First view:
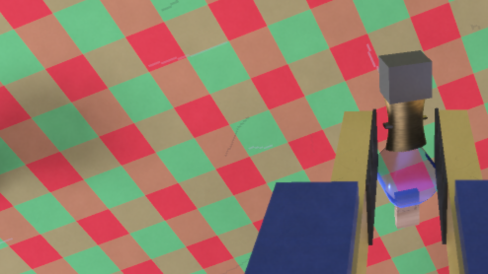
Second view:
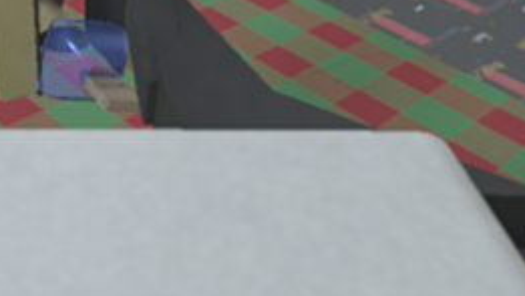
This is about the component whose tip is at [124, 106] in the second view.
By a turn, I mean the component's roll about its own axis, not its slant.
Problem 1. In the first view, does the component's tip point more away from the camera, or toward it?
away

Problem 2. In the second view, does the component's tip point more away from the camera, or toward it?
toward

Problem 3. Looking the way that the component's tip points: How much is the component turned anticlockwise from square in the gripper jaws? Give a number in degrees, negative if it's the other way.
+18
